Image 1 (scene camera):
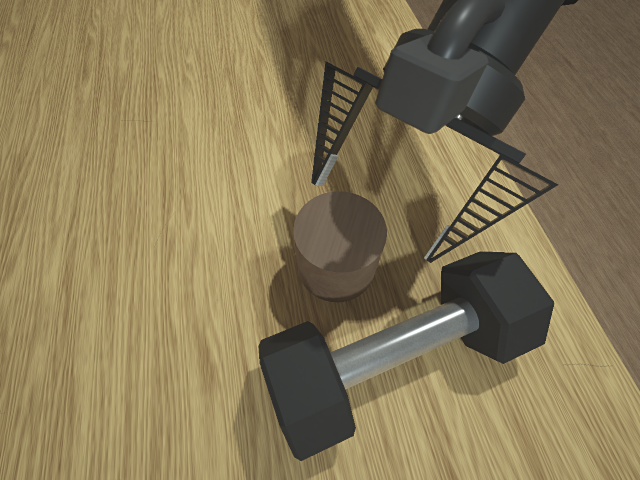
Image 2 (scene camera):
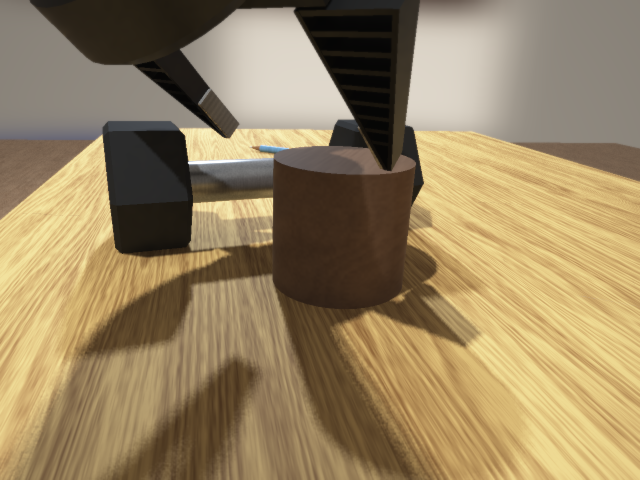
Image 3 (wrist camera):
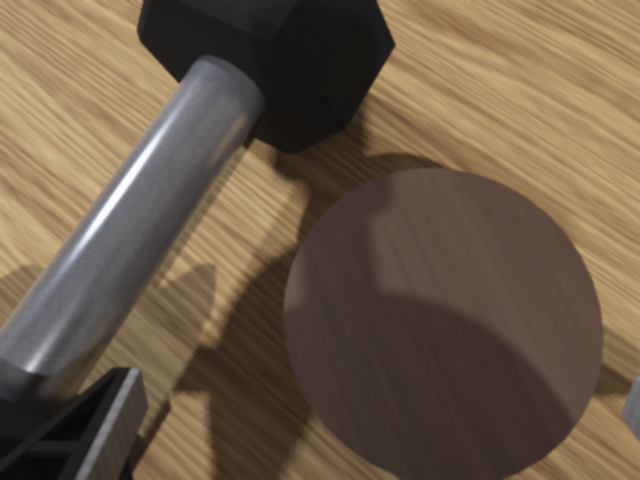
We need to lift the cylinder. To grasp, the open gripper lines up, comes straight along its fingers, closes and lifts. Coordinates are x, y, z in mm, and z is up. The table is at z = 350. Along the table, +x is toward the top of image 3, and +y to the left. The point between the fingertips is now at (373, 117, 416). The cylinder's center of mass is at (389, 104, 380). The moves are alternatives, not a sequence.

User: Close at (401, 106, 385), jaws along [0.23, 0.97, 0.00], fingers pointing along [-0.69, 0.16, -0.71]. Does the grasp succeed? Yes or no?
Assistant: Yes

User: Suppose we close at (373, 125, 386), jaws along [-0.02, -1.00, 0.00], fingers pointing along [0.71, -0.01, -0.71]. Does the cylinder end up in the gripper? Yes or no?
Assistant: No

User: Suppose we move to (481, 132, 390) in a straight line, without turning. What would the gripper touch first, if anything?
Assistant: The cylinder

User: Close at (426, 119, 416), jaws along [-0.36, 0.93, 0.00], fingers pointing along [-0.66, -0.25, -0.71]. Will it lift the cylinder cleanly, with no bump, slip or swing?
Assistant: No

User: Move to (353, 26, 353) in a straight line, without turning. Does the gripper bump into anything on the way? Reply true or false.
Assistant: true

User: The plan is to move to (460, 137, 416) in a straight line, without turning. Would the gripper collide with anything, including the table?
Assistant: No

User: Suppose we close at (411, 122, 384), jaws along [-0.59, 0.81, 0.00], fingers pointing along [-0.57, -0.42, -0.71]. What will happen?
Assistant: A finger catches its edge, and pushes it aside.

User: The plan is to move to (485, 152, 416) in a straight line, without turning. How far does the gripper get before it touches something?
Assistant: All the way

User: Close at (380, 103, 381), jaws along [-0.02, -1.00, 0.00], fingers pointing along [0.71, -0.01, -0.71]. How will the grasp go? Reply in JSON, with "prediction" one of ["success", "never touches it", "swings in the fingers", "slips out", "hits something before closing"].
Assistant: {"prediction": "success"}

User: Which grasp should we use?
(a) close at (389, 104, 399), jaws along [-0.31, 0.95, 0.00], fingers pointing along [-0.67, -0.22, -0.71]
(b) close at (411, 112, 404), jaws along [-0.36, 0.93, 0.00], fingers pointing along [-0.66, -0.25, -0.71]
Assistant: (a)

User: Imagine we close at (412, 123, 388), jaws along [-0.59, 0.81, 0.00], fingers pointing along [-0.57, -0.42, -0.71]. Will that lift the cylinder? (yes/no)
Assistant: no

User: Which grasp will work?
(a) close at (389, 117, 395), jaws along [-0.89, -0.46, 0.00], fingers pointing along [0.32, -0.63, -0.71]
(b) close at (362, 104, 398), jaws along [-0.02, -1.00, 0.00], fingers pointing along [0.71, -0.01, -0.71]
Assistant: (a)

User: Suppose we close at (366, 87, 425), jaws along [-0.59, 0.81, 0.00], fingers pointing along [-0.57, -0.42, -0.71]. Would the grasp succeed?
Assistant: No

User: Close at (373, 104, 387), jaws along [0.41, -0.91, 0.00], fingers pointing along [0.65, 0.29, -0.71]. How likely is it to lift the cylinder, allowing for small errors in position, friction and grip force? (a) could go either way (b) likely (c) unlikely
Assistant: a

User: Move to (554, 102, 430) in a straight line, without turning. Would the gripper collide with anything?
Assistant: No.
